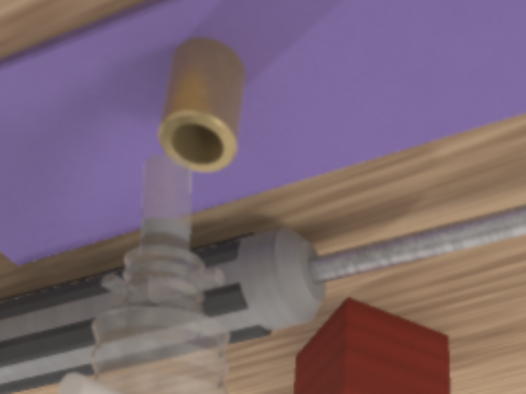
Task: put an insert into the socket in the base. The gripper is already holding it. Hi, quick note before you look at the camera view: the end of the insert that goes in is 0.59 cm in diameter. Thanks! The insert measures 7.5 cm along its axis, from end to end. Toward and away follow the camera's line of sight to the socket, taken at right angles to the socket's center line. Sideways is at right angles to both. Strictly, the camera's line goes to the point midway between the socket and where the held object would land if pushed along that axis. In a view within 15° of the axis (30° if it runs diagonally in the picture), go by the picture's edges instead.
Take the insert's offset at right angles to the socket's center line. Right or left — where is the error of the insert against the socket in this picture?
Left

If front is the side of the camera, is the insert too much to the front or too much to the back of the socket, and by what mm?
Too much to the back, 1.6 mm.

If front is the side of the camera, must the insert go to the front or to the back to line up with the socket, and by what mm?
To the front, 1.6 mm.

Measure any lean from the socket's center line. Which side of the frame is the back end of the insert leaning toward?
Right

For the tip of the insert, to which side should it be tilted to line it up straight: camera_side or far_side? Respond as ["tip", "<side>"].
["tip", "far_side"]
